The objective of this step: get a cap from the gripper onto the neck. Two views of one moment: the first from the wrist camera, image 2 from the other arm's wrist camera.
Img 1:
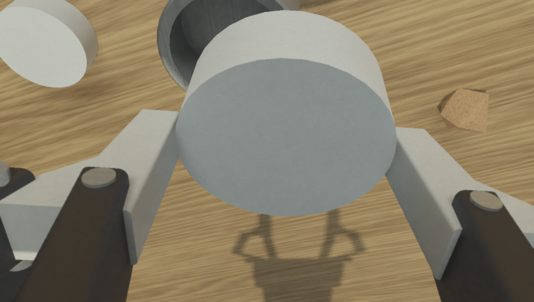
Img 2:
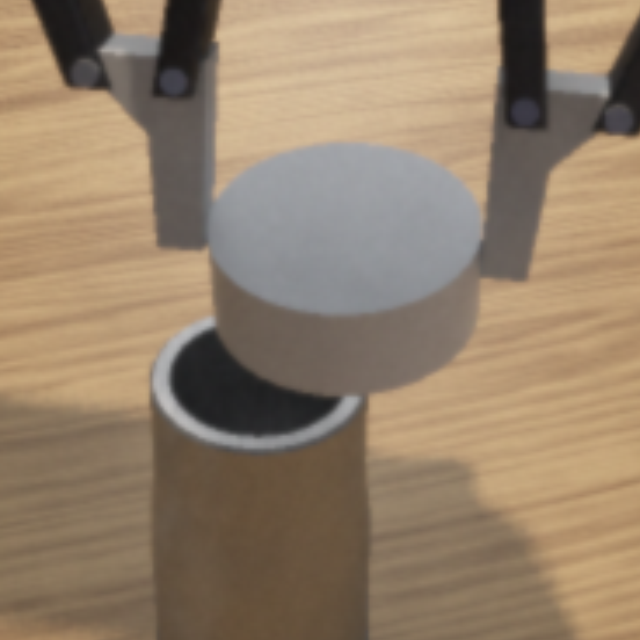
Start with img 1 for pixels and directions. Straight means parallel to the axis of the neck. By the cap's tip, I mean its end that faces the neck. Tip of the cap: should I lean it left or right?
Left.
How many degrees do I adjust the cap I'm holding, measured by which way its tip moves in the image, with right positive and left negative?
-2.3°
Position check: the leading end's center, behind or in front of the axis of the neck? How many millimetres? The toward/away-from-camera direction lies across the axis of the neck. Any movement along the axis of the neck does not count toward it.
behind, 1.0 mm
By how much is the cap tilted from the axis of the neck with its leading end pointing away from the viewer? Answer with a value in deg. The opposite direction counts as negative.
-2.4
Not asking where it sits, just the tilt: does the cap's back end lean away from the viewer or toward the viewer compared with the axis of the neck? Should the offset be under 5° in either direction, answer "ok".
ok
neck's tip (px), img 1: [229, 52]
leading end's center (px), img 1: [286, 100]
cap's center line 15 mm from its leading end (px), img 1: [284, 142]
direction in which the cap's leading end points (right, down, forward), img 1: [0.05, -0.72, 0.70]
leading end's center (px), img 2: [346, 305]
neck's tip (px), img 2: [258, 375]
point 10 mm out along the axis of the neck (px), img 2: [258, 334]
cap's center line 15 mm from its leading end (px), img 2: [344, 239]
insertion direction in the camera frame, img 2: [-0.04, 0.80, 0.59]
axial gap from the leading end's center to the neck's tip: 19.6 mm
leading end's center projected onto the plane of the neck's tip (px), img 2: [343, 388]
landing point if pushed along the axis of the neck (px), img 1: [285, 60]
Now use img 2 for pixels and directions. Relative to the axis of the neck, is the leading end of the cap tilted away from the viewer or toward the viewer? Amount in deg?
away, 2.1°
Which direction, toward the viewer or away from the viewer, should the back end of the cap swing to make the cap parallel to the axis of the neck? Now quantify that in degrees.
away, 2.1°
